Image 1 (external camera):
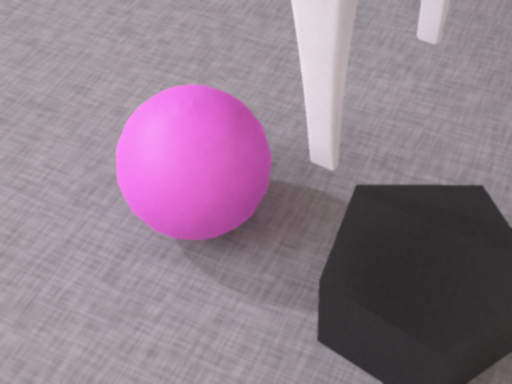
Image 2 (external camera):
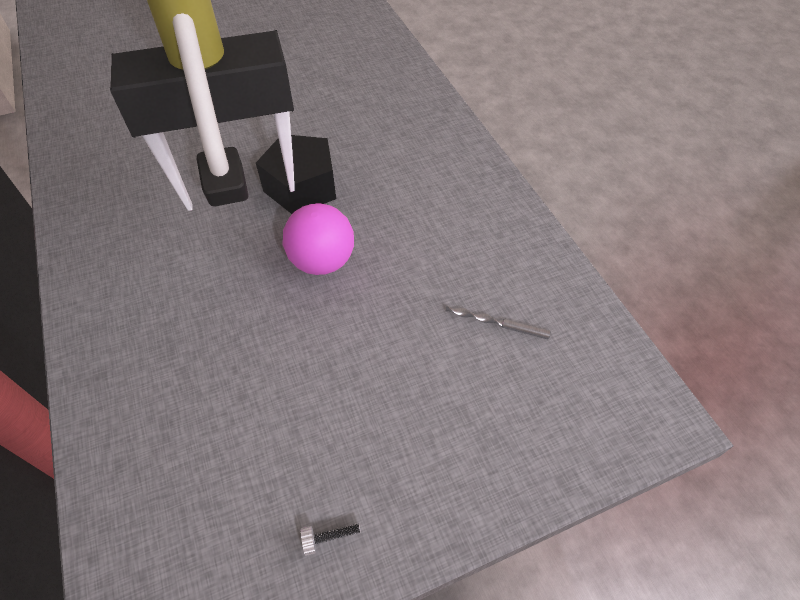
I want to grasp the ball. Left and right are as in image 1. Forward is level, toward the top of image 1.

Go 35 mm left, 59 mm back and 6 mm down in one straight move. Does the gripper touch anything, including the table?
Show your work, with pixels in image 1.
Path of the gripper's tip: (380, 97) to (307, 207)
Height above the table: 50 mm to 45 mm
Nothing is in the way.
Answer: No
